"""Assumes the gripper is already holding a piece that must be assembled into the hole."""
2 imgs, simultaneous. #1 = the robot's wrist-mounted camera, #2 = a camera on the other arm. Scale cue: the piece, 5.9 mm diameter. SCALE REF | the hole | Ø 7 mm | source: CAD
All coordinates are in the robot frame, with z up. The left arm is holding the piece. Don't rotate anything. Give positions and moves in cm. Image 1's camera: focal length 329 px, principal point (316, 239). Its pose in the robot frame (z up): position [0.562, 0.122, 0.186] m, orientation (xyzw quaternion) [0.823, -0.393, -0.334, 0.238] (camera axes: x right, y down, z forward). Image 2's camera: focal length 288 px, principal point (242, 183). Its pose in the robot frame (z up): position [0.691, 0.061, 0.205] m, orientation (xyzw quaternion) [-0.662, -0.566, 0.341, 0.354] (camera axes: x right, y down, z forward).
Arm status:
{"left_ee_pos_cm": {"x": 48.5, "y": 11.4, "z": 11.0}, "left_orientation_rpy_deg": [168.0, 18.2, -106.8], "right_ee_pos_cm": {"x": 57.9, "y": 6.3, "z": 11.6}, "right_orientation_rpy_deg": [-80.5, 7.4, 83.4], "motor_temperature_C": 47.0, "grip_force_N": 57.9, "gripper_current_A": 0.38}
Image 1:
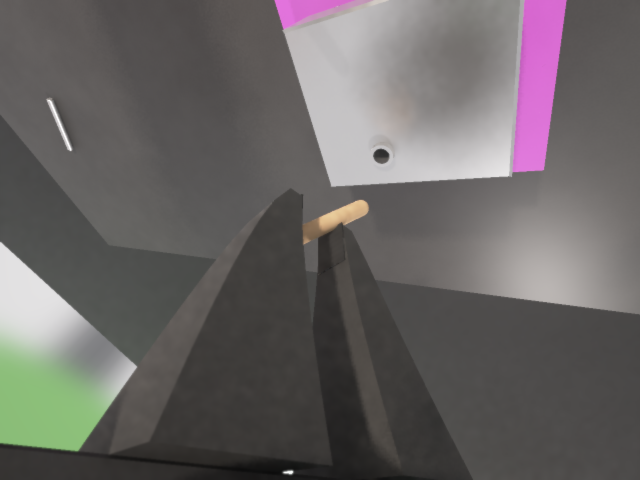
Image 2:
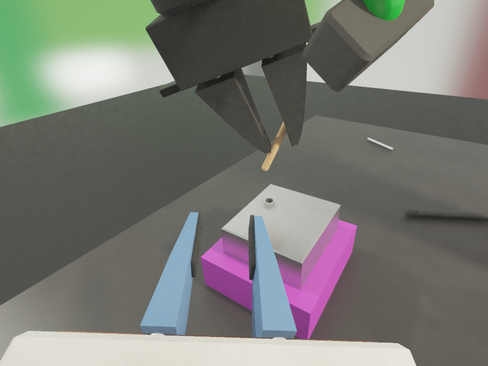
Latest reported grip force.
57.9 N
